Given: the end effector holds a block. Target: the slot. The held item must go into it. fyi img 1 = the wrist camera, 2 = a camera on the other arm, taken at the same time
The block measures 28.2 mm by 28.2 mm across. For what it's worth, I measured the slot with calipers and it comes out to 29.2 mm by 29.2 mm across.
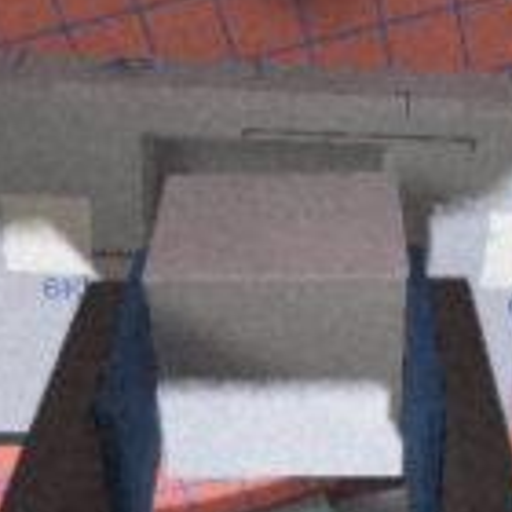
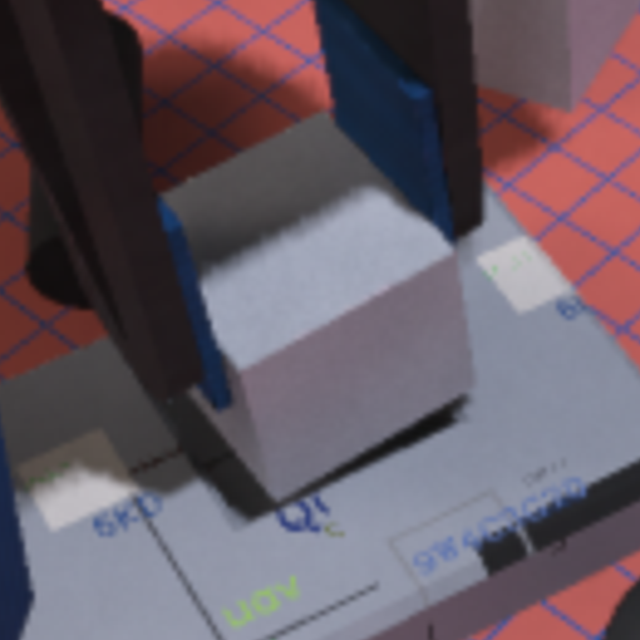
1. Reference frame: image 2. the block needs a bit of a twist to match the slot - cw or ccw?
cw

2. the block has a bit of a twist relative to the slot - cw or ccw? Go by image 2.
ccw

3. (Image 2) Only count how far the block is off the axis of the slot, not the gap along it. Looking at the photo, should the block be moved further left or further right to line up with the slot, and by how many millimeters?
Further left, 3.0 mm

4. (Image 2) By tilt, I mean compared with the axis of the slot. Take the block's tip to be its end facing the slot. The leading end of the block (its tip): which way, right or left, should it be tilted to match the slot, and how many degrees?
Left, 2°

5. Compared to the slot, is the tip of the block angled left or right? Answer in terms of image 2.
Right.
